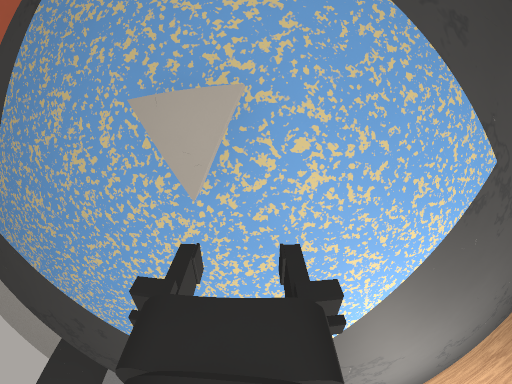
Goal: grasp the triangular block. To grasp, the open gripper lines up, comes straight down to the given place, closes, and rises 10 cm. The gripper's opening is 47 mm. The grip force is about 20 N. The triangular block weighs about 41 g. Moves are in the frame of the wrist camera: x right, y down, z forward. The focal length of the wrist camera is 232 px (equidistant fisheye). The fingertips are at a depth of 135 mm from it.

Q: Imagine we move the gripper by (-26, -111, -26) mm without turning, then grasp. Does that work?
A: No

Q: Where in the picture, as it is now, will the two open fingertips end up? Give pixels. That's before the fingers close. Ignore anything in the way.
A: (151, 66) and (232, 57)

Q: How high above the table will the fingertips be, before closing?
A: 12 mm
